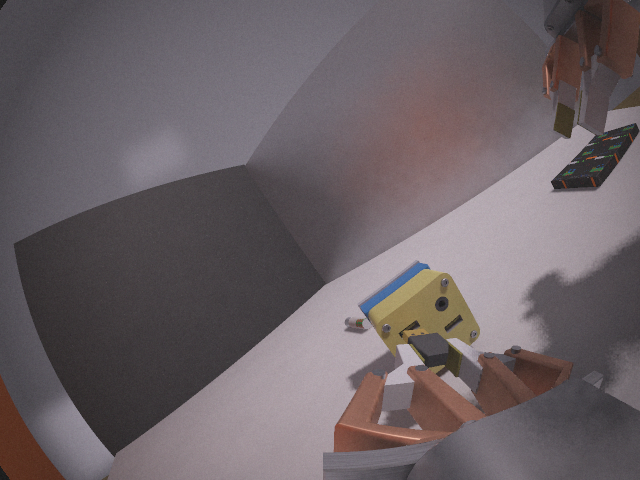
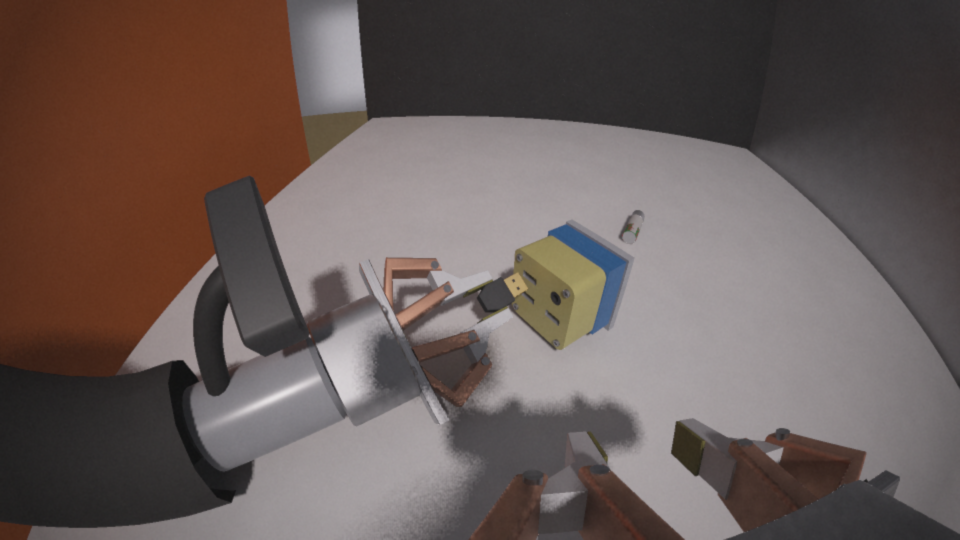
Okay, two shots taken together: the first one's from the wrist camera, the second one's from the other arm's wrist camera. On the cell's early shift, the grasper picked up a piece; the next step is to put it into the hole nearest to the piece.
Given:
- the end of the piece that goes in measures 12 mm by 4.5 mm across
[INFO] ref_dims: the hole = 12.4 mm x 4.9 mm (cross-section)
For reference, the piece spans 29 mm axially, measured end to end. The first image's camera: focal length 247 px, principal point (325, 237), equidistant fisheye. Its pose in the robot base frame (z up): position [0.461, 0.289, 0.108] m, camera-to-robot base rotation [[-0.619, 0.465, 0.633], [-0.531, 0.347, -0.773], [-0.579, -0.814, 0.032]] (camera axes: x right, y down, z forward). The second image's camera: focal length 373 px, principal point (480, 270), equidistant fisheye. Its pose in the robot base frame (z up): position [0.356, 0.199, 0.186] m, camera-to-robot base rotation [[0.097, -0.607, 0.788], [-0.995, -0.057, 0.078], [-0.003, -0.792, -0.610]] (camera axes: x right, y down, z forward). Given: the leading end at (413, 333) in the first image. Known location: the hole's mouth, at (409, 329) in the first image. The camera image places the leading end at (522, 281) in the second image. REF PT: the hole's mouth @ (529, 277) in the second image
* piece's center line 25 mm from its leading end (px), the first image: (433, 355)
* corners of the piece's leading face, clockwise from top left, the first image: (403, 330), (423, 328), (422, 335), (402, 338)
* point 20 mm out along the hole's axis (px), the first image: (422, 342)
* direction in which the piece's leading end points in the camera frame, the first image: [-0.05, -0.06, 1.00]
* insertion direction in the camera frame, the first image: [0.01, 0.03, 1.00]
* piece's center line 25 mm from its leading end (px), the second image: (488, 300)
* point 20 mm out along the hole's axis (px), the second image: (503, 290)
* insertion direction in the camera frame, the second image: [0.82, -0.35, 0.45]
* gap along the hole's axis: 6 mm
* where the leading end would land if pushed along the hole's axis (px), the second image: (529, 277)
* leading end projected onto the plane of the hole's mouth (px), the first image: (409, 329)
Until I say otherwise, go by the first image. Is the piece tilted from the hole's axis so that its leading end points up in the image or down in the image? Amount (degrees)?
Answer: up, 5°
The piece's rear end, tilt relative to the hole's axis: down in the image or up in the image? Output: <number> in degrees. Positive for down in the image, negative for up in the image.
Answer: +5
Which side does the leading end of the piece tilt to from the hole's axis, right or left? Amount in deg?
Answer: left, 3°
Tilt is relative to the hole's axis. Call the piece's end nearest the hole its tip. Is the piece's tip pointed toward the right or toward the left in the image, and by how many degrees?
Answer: Toward the left, 3°
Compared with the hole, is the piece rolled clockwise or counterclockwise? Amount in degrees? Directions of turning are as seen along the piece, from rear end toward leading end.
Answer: clockwise, 35°
